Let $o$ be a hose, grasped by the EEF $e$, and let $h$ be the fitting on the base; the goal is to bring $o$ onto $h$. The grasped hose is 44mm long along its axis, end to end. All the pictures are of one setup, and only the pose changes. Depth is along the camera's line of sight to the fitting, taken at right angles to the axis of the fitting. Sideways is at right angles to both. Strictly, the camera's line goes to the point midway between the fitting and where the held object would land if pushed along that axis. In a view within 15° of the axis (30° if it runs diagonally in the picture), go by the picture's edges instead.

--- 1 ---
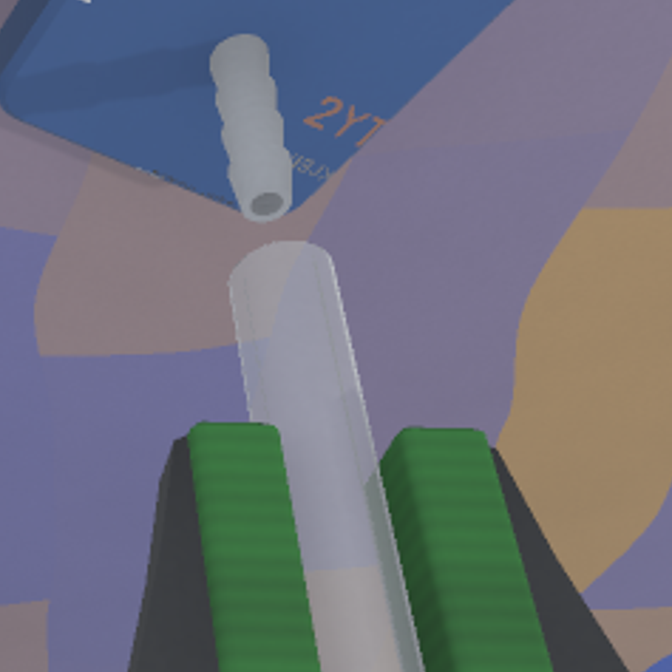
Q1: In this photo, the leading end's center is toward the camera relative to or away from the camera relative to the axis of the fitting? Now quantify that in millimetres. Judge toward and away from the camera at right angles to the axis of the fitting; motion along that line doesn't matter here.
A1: 0 mm
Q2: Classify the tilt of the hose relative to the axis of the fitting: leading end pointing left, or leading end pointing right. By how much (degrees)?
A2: 0 deg
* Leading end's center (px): (279, 273)
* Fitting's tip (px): (266, 204)

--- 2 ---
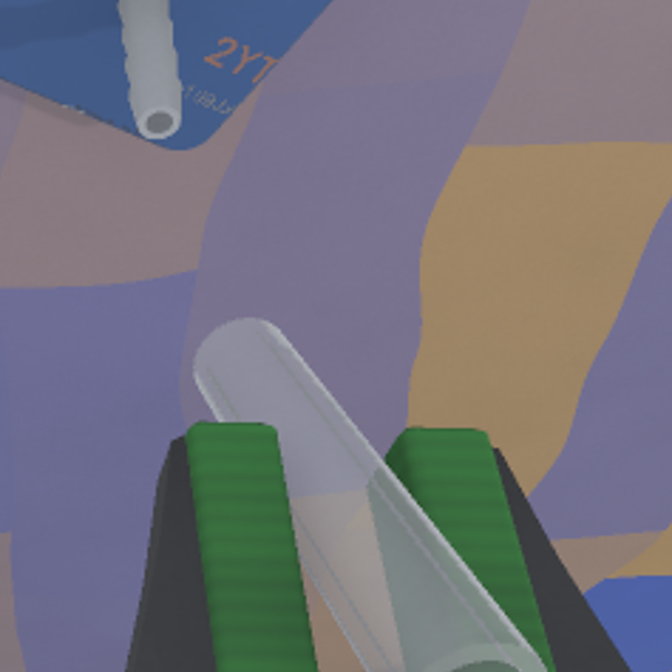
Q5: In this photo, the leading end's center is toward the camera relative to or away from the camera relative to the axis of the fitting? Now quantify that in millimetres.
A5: Away, 2 mm
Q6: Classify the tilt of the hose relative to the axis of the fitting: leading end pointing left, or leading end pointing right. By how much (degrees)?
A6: Left, 12 deg
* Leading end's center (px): (239, 360)
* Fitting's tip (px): (159, 122)

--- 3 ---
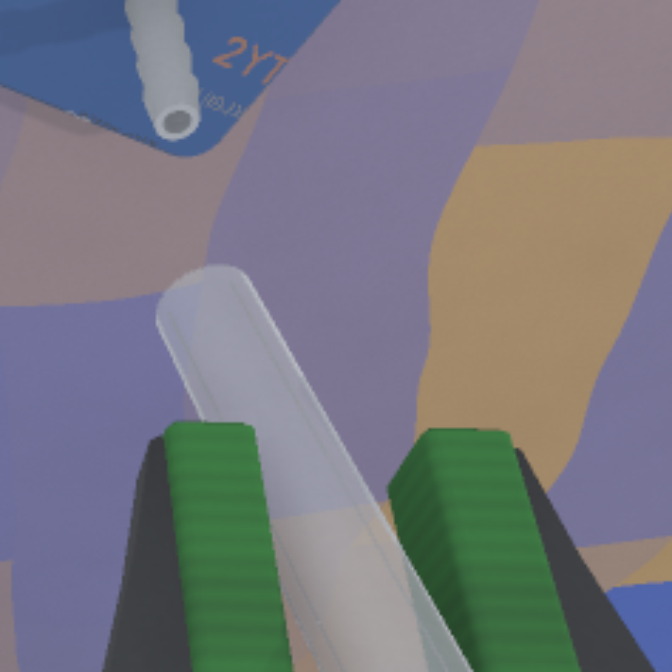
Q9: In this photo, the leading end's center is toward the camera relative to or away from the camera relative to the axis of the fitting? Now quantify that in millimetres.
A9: Toward, 1 mm
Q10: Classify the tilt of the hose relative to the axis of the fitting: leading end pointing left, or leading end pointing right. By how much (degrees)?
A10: Left, 11 deg
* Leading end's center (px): (202, 302)
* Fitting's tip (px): (177, 122)

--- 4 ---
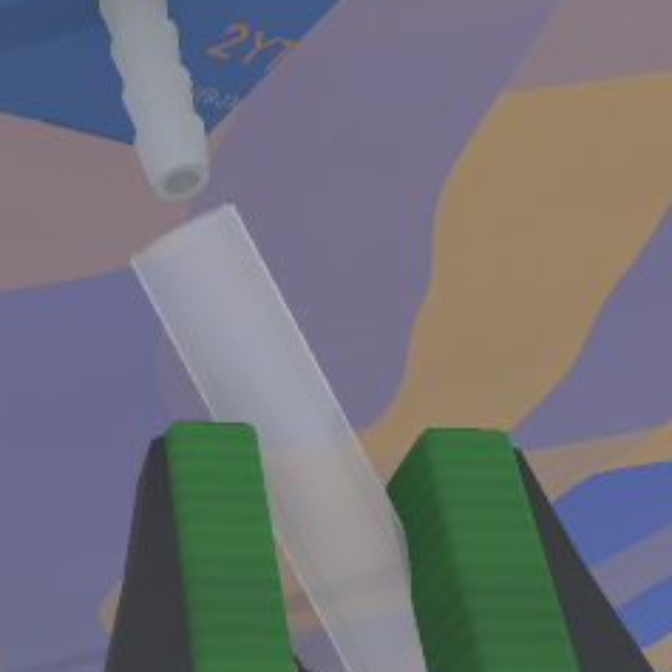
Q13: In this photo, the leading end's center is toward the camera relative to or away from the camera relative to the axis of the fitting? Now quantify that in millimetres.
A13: Toward, 1 mm
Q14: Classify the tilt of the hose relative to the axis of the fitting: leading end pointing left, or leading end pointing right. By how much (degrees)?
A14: Left, 12 deg
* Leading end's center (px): (179, 230)
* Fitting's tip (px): (181, 182)

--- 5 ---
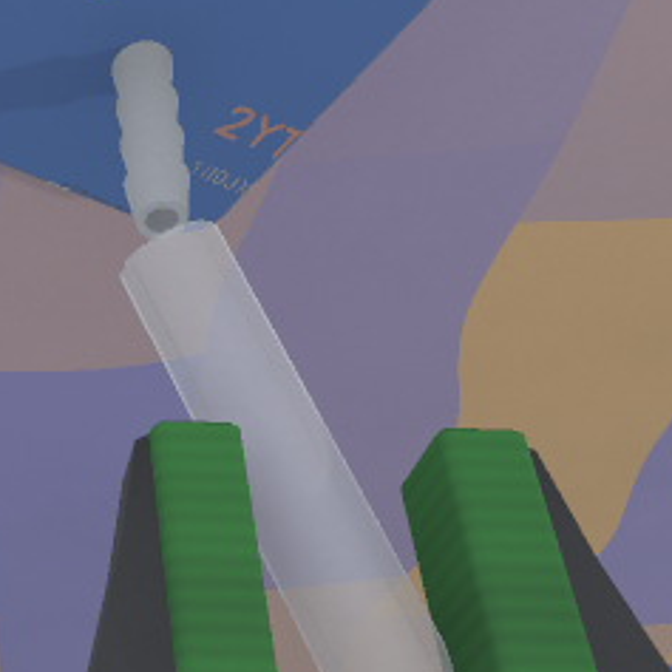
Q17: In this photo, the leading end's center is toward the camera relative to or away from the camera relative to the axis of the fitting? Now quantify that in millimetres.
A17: Toward, 1 mm
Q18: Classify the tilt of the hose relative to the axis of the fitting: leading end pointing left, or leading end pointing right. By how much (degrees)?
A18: Left, 18 deg
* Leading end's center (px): (167, 250)
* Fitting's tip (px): (161, 220)

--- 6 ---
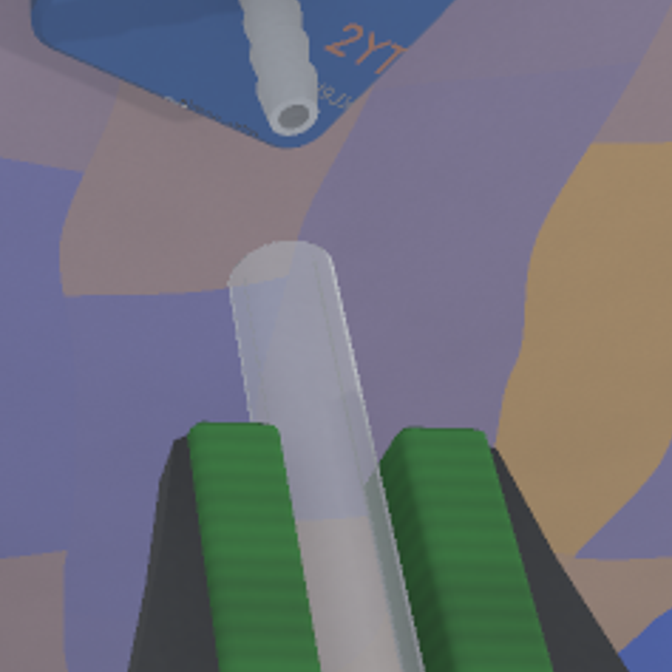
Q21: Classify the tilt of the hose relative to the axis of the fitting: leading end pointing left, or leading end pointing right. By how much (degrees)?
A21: 0 deg
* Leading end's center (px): (279, 273)
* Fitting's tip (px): (293, 116)

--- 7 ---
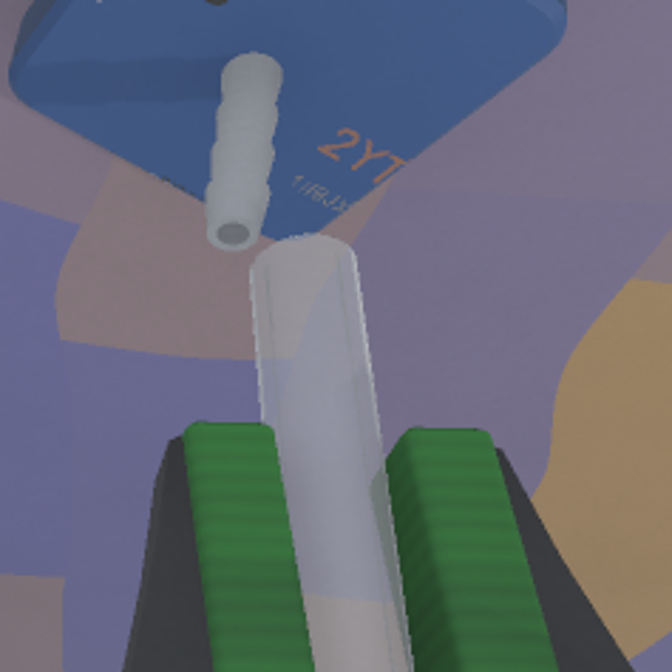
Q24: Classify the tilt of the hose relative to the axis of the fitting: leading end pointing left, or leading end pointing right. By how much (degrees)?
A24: Left, 8 deg
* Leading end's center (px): (301, 266)
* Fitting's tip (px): (232, 234)
